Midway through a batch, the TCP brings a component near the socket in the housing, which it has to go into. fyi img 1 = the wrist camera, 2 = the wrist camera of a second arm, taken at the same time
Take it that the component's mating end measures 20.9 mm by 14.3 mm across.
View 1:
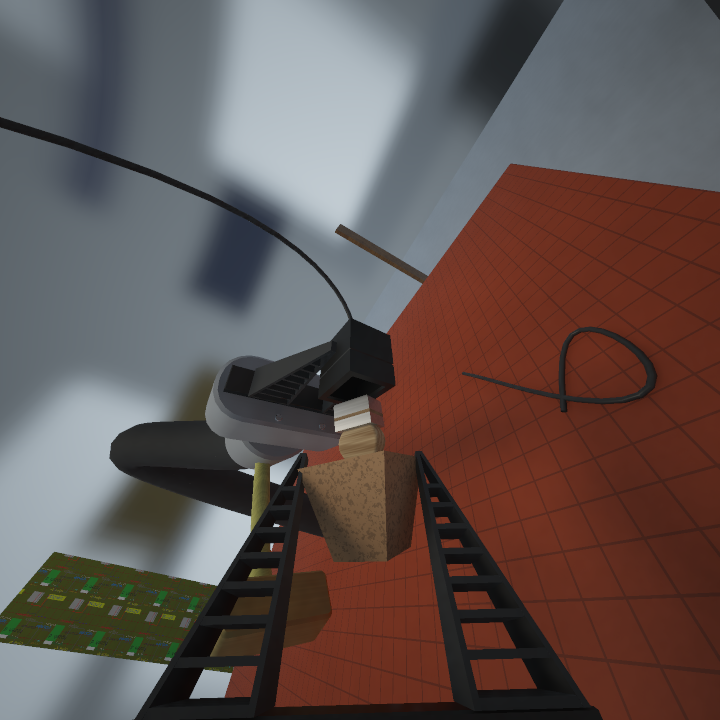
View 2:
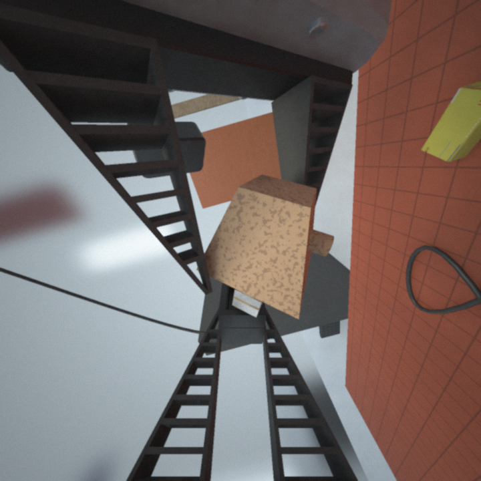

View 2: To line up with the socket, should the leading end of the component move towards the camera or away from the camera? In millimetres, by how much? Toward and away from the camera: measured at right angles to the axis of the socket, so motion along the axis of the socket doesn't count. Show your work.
View 2: tip at (251,297), socket at (242,290)
View 1: tip at (357,403), socket at (355,392)
Let g be the gap along the axis, d the offset away from view 2's camera, and s the offset to the right in view 2
s ≈ 5.5 mm
In view 2 it looks -3.7 mm out along the axis: 0.63 g + 0.77 d - 0.03 s = -3.7
In view 1 it looks 5.6 mm out along the axis: 0.89 g - 0.38 d + 0.26 s = 5.6
Solving: g = 2.0 mm, d = -6.2 mm
Answer: 6.2 mm away
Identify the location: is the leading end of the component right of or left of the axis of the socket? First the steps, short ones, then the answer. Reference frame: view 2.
Tip at (251,297), socket at (242,290)
Gap along the axis ≈ 2.0 mm
Pushed straight in, it lands at (251,299)
Its miss has a component of 9.0 px right
Scale that way ≈ 1.64 px/mm
Offset = 9.0 / 1.64 = 5.5 mm
Answer: Right
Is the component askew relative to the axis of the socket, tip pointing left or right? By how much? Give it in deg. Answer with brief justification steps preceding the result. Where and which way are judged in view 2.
Tip at (251,297)
50 mm back along its center line: (271,223)
If it were straight, that would be at (254,221)
The difference has a component of 16.6 px right
At about 2.42 px/mm, that's 16.6 / 2.42 = 6.9 mm
Its rear end leans asin(6.9 / 50) = 8° that way, so its tip points left
Answer: 8° left
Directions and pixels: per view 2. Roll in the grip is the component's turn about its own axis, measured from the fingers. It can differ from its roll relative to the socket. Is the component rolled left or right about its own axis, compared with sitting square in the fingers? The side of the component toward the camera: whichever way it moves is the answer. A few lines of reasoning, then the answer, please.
Across its tip, its midline runs from (240,292) to (261,302)
Square in the fingers, that would run from (244,289) to (258,306)
So it's rolled about 31° right
Answer: Right
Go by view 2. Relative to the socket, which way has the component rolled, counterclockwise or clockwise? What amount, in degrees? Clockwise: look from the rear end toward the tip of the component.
25° clockwise
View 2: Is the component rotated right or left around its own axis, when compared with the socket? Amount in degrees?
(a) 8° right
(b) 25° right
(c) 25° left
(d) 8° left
c
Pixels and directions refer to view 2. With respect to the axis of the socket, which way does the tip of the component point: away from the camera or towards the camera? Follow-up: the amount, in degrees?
1° away
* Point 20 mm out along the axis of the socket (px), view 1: (355,430)
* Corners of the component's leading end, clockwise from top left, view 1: (334,405), (366,394), (379,401), (348,410)
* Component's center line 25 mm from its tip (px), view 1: (362,451)
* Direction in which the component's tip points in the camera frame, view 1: [-0.11, -0.87, 0.48]
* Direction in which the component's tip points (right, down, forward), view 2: [-0.14, 0.80, 0.58]
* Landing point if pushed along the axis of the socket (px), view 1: (357,399)
